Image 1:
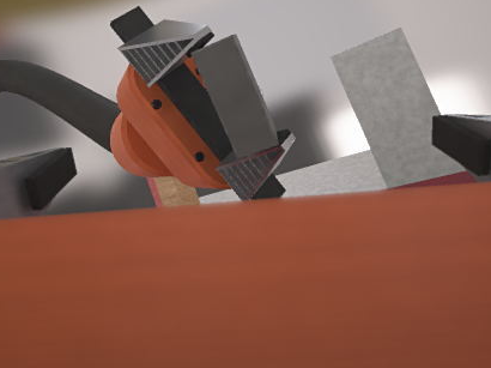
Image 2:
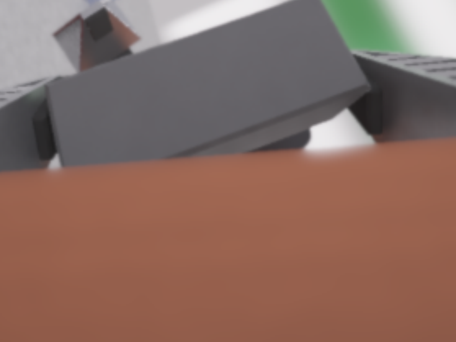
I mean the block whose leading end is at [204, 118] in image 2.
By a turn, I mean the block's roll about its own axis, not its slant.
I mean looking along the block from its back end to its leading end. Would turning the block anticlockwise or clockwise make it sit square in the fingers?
Clockwise
